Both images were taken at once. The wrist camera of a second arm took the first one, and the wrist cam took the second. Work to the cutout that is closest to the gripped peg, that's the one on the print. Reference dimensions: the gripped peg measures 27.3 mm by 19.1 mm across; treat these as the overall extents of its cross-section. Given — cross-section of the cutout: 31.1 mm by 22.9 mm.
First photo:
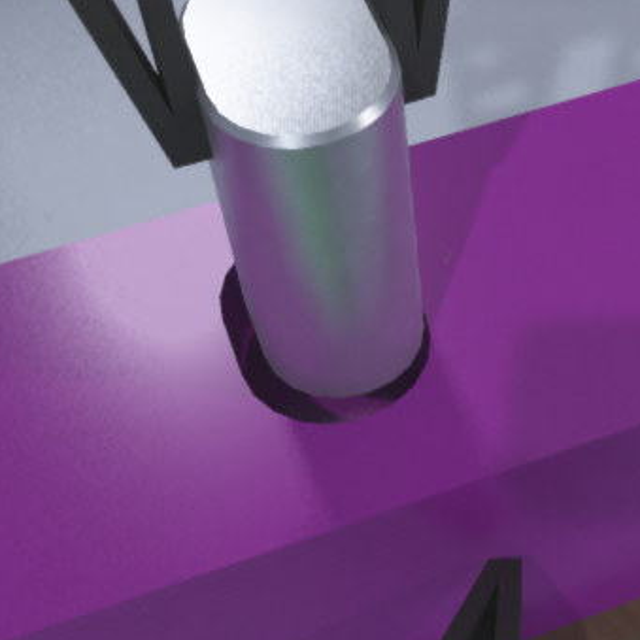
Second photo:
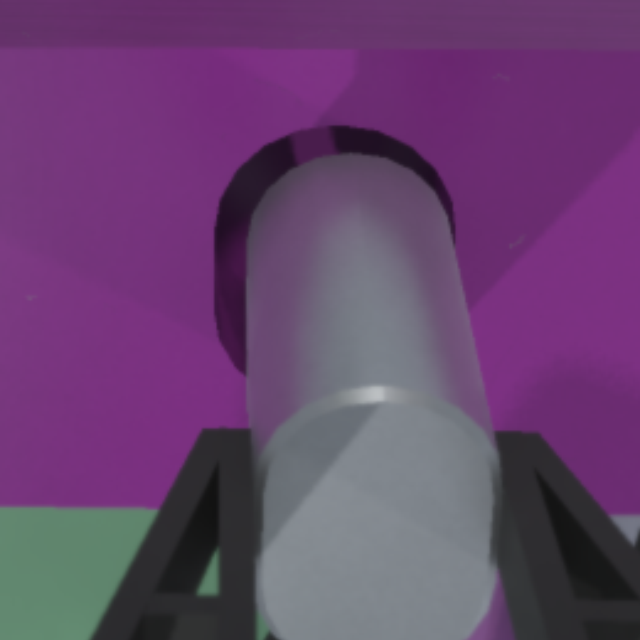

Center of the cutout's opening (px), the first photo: [323, 317]
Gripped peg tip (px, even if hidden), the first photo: [332, 309]
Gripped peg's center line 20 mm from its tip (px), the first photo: [312, 195]
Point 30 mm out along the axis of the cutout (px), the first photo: [290, 139]
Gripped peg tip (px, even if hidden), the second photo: [346, 277]
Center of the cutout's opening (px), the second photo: [333, 271]
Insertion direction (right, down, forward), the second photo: [0.04, -0.43, 0.90]
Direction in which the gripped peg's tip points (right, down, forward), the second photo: [0.04, -0.43, 0.90]
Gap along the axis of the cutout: 1 mm
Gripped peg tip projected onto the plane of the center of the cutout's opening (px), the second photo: [346, 272]
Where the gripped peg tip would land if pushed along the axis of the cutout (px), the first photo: [333, 315]
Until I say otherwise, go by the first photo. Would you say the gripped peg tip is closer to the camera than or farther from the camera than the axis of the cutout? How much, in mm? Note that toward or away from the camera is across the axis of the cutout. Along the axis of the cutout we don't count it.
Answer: 0 mm
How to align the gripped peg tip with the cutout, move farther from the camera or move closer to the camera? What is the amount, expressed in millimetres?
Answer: 0 mm
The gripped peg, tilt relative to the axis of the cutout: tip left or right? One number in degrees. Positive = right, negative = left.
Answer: 0
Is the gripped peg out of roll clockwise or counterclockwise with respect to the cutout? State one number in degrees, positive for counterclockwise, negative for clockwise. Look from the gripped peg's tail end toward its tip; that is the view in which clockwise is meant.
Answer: 0
